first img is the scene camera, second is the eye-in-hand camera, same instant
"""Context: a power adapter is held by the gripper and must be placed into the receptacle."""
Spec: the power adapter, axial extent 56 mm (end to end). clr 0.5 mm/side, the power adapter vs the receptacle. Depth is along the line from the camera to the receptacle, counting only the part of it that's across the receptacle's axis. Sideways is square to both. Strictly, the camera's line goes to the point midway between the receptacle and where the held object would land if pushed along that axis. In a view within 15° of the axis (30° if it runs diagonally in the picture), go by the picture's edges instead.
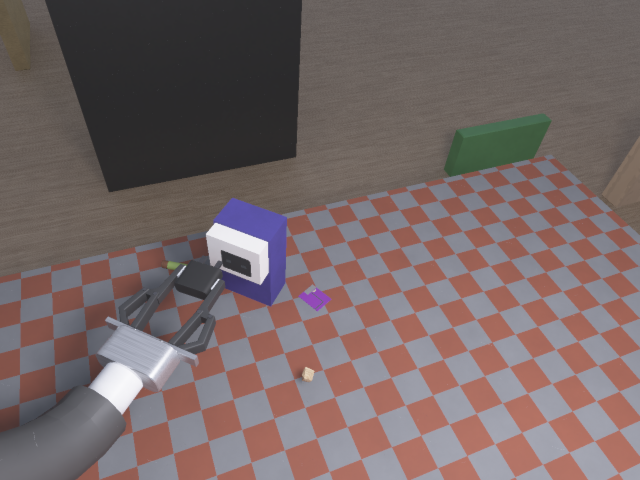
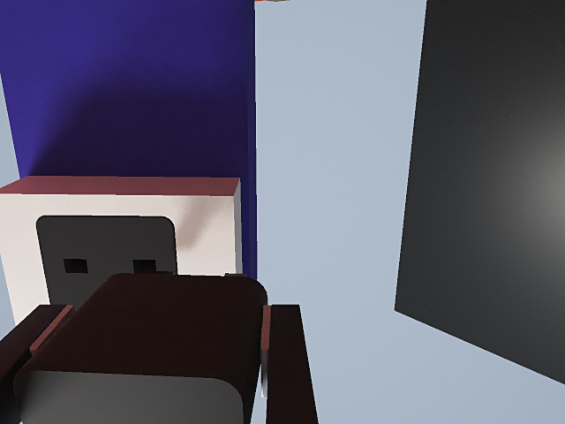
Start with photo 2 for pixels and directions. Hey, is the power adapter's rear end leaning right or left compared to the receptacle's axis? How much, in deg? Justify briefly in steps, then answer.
Tip at (200, 277)
50 mm back along its center line: (140, 391)
If it were straight, that would be at (156, 394)
The difference has a component of 14.8 px left
At about 5.0 px/mm, that's 14.8 / 5.0 = 3.0 mm
Its rear end leans asin(3.0 / 50) = 3° that way, so its tip points right
So: left, 3 degrees
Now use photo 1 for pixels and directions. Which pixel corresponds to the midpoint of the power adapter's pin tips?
(212, 259)
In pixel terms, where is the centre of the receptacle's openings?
(236, 263)
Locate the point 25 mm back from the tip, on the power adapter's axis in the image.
(203, 273)
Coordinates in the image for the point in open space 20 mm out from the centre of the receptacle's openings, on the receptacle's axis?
(228, 275)
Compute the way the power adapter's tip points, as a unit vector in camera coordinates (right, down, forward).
[0.33, -0.68, 0.65]
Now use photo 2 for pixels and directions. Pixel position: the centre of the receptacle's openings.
(110, 266)
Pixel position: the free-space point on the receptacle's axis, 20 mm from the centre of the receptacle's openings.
(83, 298)
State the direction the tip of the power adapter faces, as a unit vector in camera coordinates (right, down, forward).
[0.06, -0.31, 0.95]
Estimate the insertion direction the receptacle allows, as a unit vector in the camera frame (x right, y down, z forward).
[0.00, -0.32, 0.95]
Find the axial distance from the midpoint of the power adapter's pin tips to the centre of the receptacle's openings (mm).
6.4 mm
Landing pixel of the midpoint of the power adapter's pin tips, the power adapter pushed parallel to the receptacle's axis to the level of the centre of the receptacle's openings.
(204, 268)
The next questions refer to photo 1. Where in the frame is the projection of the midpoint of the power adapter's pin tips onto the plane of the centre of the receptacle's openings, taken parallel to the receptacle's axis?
(215, 255)
